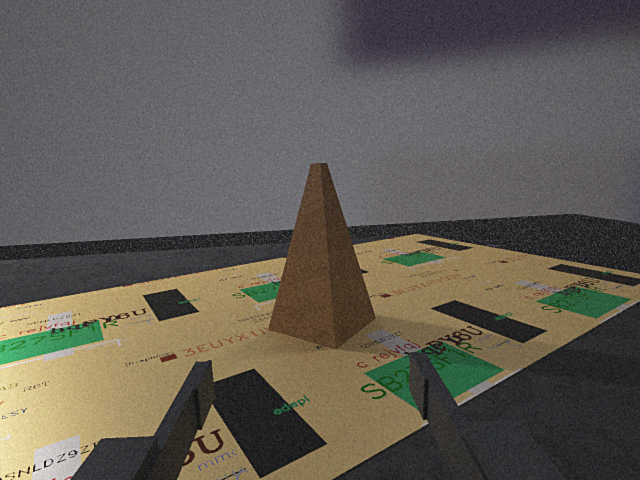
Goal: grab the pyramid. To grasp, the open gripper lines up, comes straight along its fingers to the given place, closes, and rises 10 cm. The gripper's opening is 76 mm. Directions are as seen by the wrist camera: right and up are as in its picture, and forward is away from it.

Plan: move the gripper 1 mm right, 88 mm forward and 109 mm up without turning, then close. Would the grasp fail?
Yes

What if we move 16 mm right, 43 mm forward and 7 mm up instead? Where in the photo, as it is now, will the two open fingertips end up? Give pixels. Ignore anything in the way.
(268, 332) and (419, 326)

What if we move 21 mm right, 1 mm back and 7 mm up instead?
(267, 361) and (463, 354)

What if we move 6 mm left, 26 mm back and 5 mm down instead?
(170, 422) and (407, 411)

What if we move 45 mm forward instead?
(238, 345) and (388, 340)

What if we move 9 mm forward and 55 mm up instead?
(219, 237) and (404, 231)

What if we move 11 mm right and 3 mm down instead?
(240, 384) and (436, 376)

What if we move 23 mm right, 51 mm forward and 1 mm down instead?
(285, 345) and (429, 339)
